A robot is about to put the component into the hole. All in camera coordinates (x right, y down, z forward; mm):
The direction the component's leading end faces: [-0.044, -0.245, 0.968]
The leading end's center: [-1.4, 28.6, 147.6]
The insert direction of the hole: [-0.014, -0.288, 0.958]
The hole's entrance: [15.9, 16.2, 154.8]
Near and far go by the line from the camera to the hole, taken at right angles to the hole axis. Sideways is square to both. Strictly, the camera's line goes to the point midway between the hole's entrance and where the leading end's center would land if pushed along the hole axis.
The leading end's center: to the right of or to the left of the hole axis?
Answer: left
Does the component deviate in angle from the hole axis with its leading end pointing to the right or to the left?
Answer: left
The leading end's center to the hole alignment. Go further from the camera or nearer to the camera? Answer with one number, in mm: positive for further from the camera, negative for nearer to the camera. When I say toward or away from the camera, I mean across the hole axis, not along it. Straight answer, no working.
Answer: -7
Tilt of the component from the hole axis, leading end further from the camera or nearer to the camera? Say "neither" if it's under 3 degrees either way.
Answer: neither
